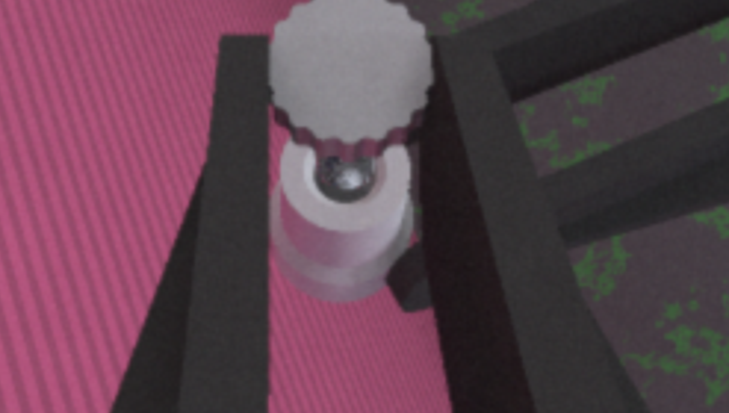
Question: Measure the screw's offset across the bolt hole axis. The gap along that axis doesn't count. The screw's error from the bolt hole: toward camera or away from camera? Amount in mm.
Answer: Toward camera, 9 mm.
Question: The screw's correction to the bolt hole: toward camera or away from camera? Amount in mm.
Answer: Away from camera, 9 mm.
